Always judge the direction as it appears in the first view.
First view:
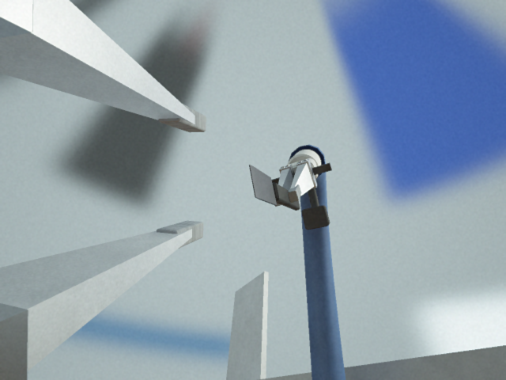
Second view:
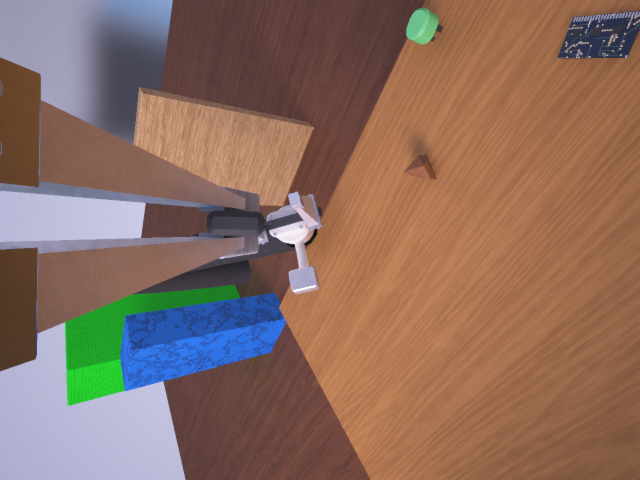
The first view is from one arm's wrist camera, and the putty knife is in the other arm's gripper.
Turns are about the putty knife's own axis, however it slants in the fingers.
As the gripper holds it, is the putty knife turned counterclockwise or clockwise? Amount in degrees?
0 degrees
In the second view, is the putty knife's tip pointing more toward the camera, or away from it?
Away
